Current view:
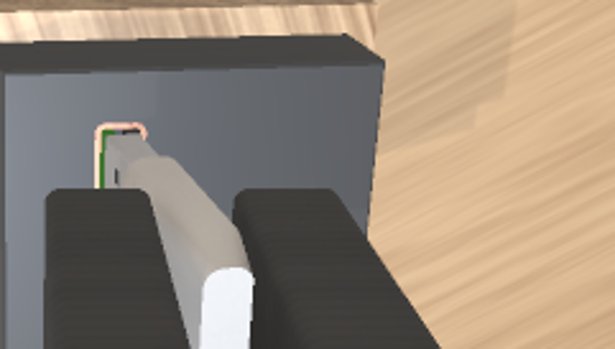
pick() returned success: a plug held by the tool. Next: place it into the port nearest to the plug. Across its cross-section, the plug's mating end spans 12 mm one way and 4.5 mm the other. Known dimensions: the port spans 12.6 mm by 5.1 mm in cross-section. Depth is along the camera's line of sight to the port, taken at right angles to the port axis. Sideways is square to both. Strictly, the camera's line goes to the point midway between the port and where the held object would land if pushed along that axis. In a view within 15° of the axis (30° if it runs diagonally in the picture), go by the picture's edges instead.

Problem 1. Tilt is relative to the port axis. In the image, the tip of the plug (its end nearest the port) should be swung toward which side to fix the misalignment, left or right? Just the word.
right
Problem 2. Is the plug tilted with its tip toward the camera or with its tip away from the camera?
It's tilted 2° with its tip toward the camera.
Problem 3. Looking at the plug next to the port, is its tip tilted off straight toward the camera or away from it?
Its tip is tilted off toward the camera.
